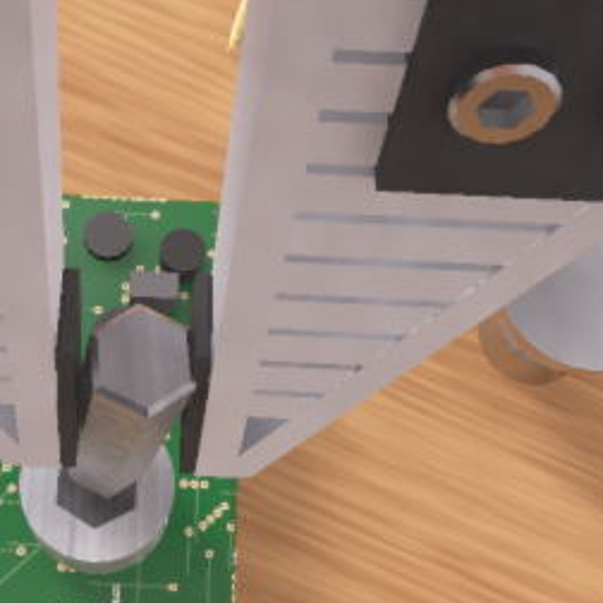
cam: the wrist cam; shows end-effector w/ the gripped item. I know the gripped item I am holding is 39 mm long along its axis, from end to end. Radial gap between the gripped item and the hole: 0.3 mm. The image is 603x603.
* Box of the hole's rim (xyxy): [56, 441, 137, 526]
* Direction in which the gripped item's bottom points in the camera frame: [-0.08, 0.26, 0.96]

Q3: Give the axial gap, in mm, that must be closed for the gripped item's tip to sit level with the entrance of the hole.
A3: Can't tell exactly when looking along the axis: about 0 to 8 mm. A look from the side would settle it.
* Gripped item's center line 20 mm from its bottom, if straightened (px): [103, 412]
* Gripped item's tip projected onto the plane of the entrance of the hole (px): [105, 458]

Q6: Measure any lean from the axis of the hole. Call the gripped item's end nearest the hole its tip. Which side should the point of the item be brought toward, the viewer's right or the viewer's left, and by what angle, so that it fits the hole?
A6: The viewer's right, 4.7°

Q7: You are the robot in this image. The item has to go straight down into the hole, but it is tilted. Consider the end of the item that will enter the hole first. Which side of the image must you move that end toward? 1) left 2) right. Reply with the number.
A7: 2

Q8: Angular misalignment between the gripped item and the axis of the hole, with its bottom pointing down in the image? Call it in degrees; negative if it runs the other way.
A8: -0.8

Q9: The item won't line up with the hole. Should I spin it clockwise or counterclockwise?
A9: Spin it 7.2° clockwise.

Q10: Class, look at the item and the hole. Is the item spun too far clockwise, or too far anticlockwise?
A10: anticlockwise

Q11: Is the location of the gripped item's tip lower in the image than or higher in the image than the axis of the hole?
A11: Higher
